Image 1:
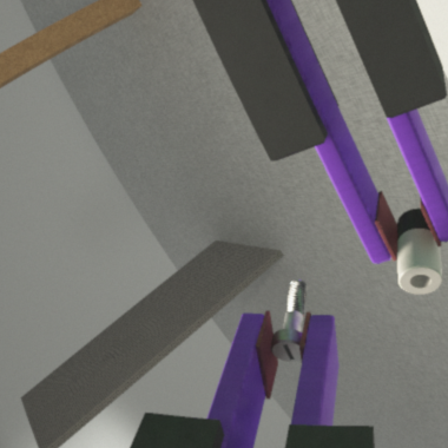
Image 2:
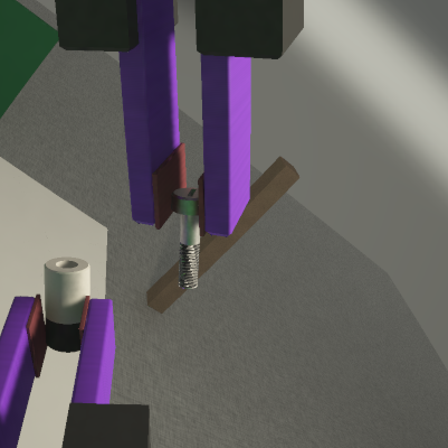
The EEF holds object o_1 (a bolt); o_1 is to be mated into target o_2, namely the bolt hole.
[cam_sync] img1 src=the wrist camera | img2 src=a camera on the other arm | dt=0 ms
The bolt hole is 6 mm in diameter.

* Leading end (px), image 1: (299, 285)
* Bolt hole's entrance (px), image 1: (420, 281)
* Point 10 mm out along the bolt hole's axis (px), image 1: (421, 309)
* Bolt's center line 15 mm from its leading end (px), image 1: (292, 325)
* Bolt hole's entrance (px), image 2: (67, 264)
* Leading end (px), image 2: (187, 285)
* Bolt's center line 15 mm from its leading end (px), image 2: (190, 228)
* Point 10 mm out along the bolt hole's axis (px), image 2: (67, 229)
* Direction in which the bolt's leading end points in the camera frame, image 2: [-0.03, 0.98, 0.21]
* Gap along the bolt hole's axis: 0.7 mm
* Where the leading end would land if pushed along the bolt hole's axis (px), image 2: (187, 287)
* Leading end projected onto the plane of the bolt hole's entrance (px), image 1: (299, 283)

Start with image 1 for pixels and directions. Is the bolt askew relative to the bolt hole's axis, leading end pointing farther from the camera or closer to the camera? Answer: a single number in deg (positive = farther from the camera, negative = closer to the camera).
4

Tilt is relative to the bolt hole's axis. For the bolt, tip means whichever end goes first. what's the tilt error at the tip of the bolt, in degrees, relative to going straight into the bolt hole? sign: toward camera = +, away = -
-4°

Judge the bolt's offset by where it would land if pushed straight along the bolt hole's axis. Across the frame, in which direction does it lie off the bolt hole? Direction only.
left

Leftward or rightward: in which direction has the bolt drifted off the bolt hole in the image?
Leftward

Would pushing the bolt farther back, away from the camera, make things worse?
Yes

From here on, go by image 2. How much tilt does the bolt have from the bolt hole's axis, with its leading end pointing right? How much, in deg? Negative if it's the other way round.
2
